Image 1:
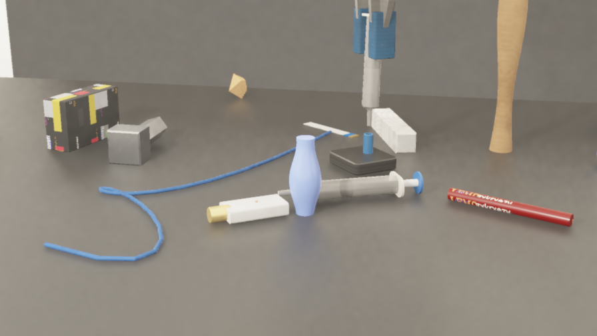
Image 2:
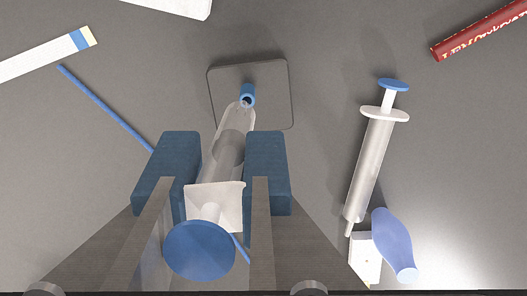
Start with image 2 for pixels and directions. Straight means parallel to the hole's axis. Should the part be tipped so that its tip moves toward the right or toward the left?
Its tip should move toward the left.
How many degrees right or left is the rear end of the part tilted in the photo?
3.6° left.
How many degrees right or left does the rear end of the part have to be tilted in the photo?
3.6° right.
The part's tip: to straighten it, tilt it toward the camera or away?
Toward, by 2.7°.
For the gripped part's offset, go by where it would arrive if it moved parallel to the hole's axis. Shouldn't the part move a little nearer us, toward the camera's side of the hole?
No
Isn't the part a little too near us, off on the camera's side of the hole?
Yes
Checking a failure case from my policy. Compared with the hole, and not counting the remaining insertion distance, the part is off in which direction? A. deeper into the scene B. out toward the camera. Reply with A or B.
B
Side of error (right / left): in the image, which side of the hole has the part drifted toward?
Left
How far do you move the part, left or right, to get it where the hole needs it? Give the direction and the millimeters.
1.3 mm right
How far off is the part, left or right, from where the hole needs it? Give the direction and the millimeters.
1.3 mm left
